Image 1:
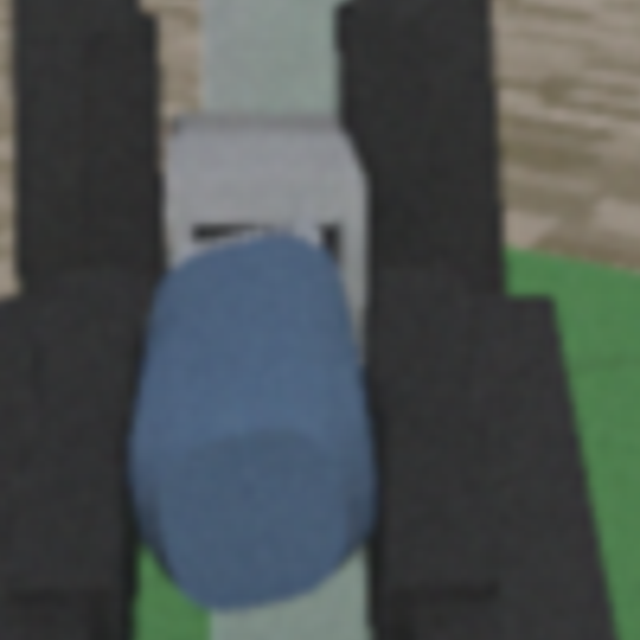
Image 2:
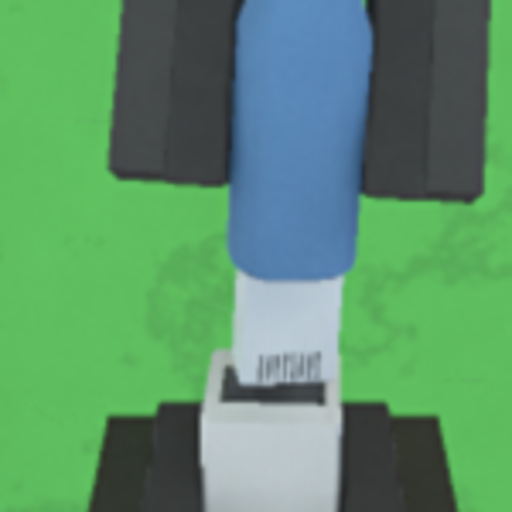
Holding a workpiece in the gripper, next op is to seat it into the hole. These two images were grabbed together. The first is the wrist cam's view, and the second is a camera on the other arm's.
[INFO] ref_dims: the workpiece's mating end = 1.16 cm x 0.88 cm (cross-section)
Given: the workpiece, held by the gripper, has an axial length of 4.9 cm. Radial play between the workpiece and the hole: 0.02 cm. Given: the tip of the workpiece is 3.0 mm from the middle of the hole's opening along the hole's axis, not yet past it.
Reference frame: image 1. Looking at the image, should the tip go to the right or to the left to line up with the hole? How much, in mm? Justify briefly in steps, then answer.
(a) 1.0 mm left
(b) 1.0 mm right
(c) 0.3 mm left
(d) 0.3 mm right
Tip at [255, 269], hole at [267, 270]
Gap along the axis ≈ 3.0 mm
Pushed straight in, it lands at [253, 259]
Its miss has a component of 11.8 px to the left
Scale that way ≈ 11.85 px/mm
Offset = 11.8 / 11.85 = 1.0 mm
=> b
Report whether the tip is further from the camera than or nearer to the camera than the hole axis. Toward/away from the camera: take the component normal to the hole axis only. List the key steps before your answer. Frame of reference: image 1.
Image 1: tip at [255, 269], hole at [267, 270]
Image 2: tip at [283, 368], hole at [273, 385]
Let g be the gap along the axis, d the offset away from image 1's camera, and s the offset to the right in image 1
s ≈ -1.0 mm
In image 1 it looks -0.3 mm out along the axis: 0.29 g + 0.96 d + 0.01 s = -0.3
In image 2 it looks 2.0 mm out along the axis: 0.84 g + 0.54 d - 0.07 s = 2.0
Solving: g = 3.1 mm, d = -1.2 mm
=> nearer
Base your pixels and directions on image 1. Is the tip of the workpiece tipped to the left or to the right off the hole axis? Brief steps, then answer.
Tip at [255, 269]
30 mm back along its center line: [254, 402]
If it were straight, that would be at [276, 400]
The difference has a component of 21.9 px to the left
At about 14.52 px/mm, that's 21.9 / 14.52 = 1.5 mm
Its rear end leans asin(1.5 / 30) = 3° that way, so its tip points to the right
=> right
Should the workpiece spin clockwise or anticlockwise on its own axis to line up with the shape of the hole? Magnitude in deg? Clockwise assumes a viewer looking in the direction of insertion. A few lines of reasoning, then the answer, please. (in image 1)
Across its tip, its midline runs from [187, 285] to [323, 253]
Matched to the hole, that would run from [186, 270] to [325, 269]
So it's rolled about 13° anticlockwise
=> clockwise, 13 degrees
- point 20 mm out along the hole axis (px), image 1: [281, 350]
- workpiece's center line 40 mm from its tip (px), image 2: [302, 55]
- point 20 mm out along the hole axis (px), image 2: [274, 236]
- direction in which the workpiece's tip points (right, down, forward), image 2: [-0.05, 0.98, 0.21]
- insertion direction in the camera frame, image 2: [0.00, 0.98, 0.21]
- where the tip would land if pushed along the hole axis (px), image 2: [282, 390]
